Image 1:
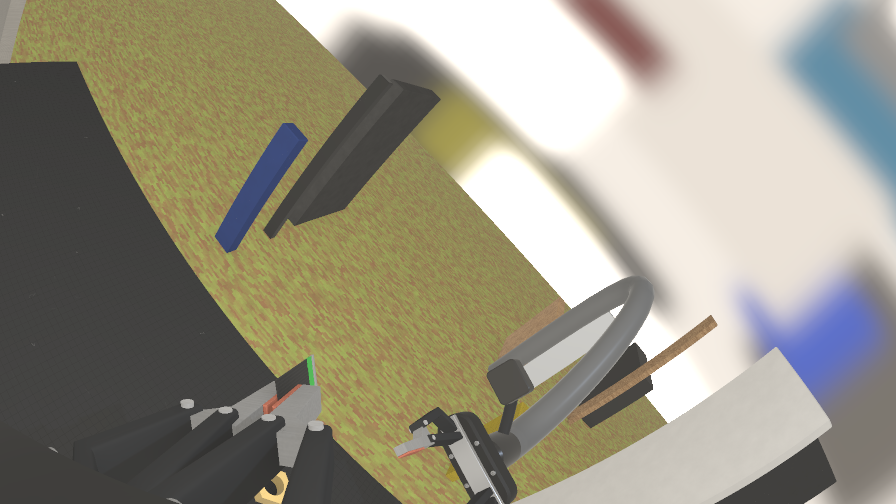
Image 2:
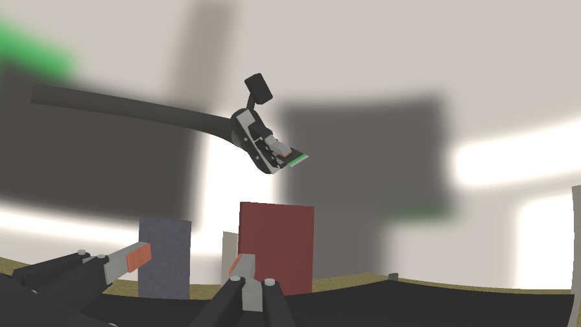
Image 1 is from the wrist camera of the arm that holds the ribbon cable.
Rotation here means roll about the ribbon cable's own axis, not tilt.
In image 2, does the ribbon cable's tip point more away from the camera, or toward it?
Toward

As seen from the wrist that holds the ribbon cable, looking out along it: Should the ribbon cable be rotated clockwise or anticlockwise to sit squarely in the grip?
Clockwise
